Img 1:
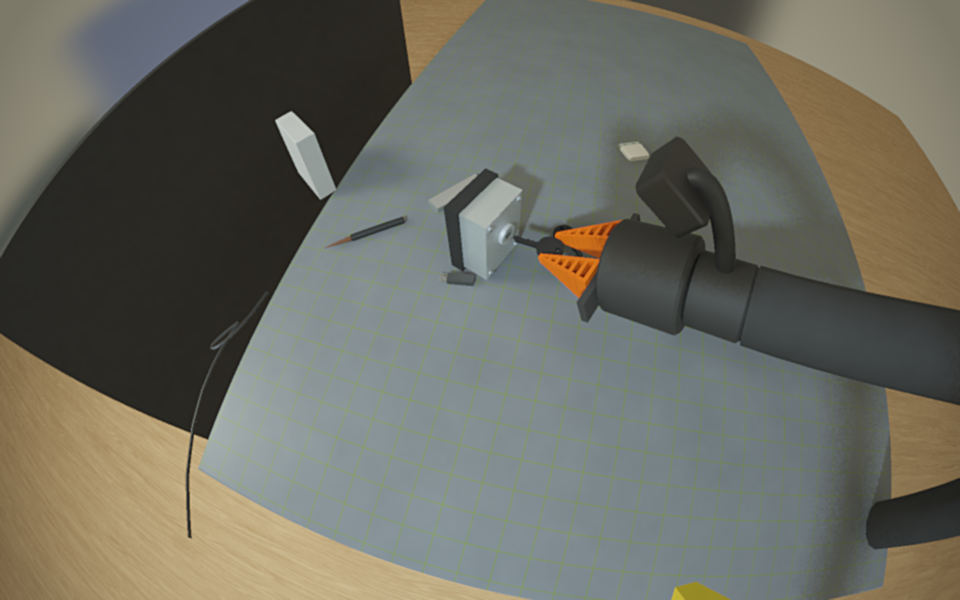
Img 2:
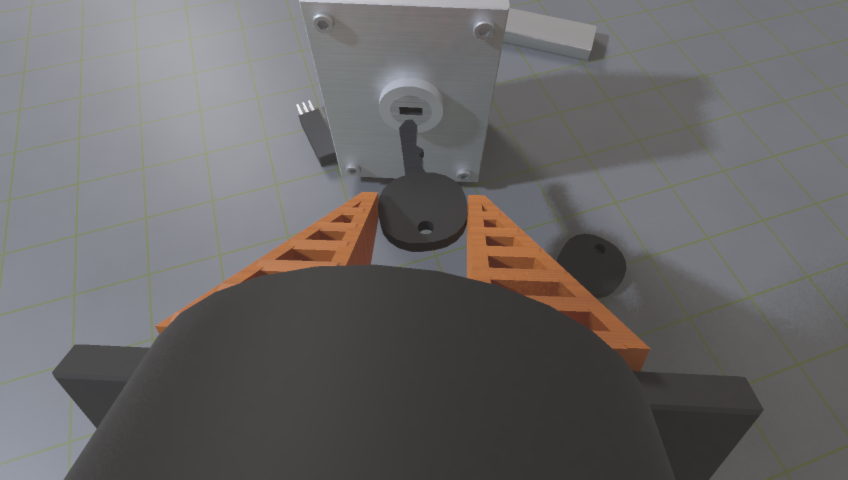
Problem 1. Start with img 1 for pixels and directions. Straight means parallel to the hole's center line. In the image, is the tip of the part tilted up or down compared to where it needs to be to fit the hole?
down

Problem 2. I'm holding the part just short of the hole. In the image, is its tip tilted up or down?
Down

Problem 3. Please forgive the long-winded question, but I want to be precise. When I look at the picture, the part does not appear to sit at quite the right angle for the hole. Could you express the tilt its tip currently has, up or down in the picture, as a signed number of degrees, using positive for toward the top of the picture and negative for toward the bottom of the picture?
-11.6°
